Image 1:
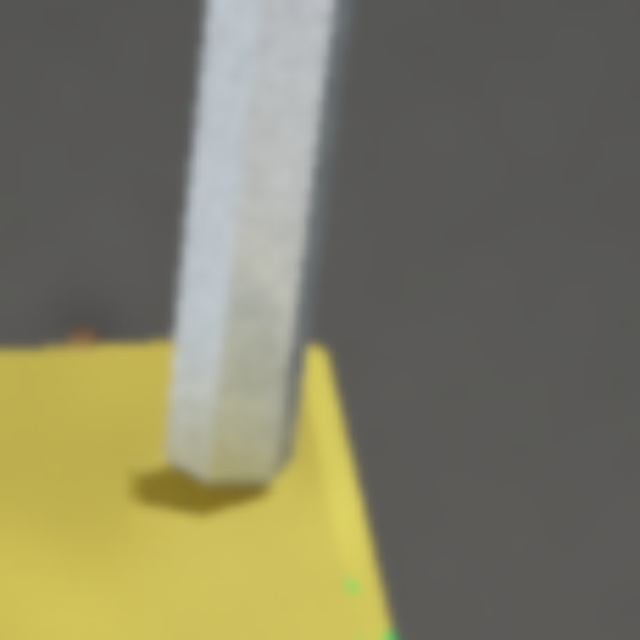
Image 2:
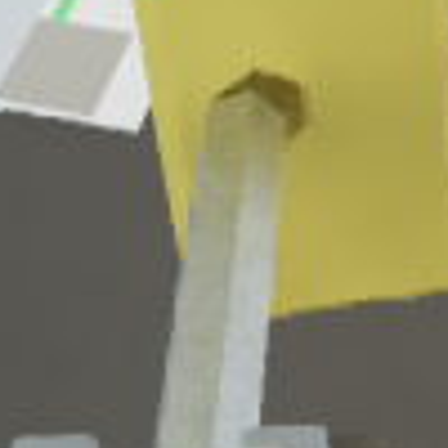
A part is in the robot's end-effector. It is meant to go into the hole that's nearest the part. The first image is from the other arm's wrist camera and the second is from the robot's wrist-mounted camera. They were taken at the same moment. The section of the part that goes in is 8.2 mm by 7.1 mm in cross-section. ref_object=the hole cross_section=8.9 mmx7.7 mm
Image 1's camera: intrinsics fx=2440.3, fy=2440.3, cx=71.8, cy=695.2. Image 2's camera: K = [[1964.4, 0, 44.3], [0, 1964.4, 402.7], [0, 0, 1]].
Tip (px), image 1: (228, 465)
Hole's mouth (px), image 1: (199, 479)
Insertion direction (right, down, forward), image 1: [0.06, 0.86, 0.50]
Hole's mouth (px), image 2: (262, 115)
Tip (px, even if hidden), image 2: (243, 124)
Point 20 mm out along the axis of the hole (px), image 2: (277, 239)
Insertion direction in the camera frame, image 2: [0.02, -0.63, 0.78]
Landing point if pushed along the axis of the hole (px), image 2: (242, 119)
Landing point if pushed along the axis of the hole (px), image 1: (228, 477)

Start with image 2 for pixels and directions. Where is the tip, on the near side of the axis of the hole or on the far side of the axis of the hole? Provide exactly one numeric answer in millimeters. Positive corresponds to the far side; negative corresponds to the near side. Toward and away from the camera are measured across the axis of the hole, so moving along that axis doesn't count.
0.1

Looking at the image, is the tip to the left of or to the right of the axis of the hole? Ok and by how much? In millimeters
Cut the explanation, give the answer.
1.8 mm left

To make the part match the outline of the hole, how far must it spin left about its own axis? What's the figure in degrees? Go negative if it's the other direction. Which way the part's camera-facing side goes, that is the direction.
22

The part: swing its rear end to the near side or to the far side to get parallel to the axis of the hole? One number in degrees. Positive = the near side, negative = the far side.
2

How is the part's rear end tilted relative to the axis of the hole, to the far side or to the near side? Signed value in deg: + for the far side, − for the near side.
2

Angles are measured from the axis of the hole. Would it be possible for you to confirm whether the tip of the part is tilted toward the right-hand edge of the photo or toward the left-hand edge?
It is tilted toward the right-hand edge.

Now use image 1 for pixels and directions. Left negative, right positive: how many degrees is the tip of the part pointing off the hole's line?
-7°

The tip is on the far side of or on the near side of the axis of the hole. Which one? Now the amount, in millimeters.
0.1 mm to the far side
